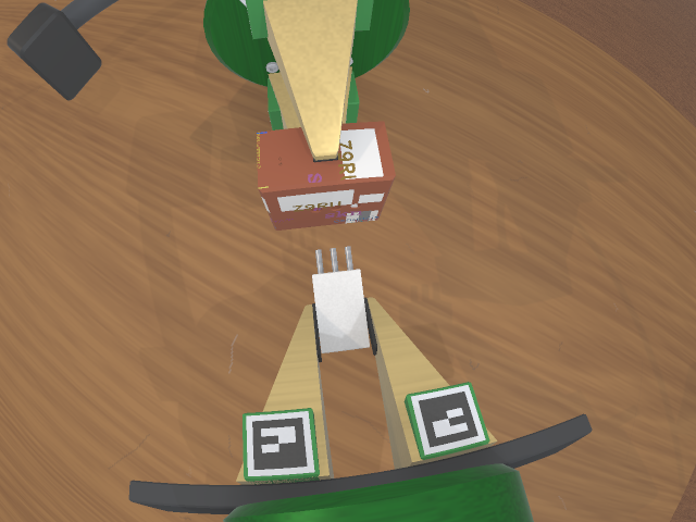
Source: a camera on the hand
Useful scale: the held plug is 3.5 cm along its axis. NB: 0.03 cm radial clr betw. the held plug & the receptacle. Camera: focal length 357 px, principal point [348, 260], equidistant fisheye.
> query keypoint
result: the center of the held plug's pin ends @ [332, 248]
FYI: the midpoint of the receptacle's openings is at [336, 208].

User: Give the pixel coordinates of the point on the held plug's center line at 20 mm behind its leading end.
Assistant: [339, 306]
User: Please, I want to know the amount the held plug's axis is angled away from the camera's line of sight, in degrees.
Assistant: 82
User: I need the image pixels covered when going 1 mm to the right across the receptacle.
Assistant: 3.9
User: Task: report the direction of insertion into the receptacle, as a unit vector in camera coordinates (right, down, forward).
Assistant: [-0.13, -0.96, 0.23]
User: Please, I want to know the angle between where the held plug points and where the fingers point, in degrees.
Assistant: 37
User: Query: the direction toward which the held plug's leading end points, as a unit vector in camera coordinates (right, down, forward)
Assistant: [-0.12, -0.99, 0.11]
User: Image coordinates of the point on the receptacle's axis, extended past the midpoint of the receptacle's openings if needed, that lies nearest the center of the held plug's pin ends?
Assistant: [336, 213]
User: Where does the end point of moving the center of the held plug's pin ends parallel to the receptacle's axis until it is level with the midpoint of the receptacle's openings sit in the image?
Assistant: [332, 244]
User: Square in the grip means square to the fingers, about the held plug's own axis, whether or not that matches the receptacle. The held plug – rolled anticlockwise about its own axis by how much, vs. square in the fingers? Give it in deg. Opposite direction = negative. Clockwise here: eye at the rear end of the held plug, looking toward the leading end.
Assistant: 0
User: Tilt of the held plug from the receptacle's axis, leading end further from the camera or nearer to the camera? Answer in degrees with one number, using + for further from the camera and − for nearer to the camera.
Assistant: -7
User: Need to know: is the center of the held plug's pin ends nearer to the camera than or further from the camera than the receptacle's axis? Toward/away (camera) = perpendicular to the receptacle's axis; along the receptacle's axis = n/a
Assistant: further
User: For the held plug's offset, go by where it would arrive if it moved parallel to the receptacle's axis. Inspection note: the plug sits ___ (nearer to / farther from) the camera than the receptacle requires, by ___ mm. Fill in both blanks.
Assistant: Farther from, 32.5 mm
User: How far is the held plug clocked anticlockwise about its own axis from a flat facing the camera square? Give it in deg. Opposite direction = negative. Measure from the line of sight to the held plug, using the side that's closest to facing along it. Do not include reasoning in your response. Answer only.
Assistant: -3
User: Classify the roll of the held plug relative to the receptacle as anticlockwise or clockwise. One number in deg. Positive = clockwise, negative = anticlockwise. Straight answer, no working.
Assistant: 0
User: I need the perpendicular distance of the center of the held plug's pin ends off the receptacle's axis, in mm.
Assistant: 32.6
